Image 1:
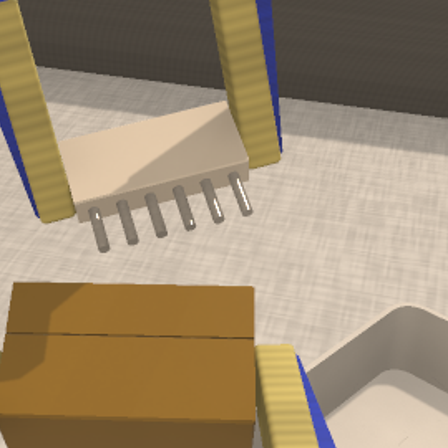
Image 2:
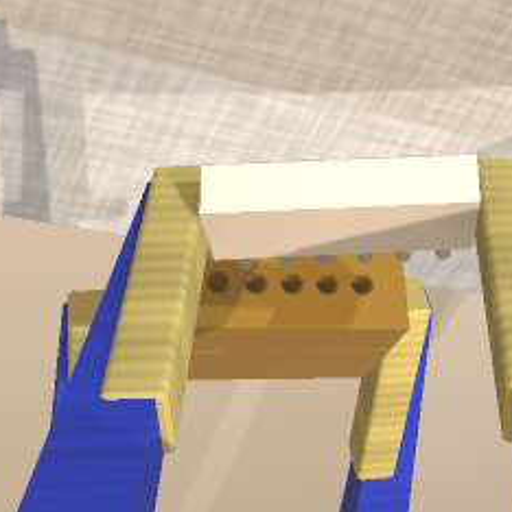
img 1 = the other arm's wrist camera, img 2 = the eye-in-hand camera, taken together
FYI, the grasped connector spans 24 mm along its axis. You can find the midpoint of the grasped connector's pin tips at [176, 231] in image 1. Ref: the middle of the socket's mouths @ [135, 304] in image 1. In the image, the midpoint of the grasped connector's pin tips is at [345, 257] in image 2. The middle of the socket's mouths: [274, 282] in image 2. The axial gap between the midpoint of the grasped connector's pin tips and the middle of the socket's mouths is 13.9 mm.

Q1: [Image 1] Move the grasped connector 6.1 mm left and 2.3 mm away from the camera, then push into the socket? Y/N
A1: No. Tilt the grasped connector's rear end 17 deg right, pivoting on its leading end. Twist it 3 deg counterclockwise, as seen from its rear end. Then make that move, and guide it straight in.
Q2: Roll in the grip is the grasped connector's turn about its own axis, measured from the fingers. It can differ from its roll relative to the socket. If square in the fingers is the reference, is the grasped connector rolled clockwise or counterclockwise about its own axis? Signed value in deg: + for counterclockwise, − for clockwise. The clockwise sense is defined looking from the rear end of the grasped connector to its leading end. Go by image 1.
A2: +1
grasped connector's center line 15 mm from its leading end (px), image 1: [155, 166]
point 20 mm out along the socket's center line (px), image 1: [142, 209]
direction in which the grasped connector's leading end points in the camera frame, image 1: [0.25, 0.82, -0.52]
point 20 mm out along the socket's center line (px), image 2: [308, 224]
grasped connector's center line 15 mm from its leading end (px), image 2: [341, 212]
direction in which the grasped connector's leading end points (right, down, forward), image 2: [-0.03, 0.45, 0.89]
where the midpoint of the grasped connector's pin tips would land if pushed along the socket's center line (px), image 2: [319, 295]
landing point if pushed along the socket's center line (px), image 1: [173, 299]
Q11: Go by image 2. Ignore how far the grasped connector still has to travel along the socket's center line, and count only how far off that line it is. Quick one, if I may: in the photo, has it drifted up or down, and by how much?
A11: Down, 1.1 mm
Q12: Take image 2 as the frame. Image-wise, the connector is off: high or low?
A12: Low
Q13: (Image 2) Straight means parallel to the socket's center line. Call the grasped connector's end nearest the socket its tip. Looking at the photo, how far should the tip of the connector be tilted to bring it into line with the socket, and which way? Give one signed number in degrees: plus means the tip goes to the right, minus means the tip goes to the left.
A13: -17°
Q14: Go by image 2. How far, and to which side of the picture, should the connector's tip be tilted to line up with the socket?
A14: 17° to the left
